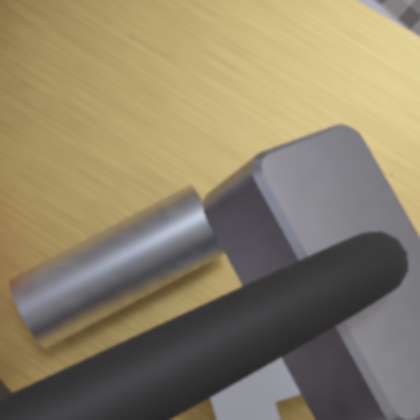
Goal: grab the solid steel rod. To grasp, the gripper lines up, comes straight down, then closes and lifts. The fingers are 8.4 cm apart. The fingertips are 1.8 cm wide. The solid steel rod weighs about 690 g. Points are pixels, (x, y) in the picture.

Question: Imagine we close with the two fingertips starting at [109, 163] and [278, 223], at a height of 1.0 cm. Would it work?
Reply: No.
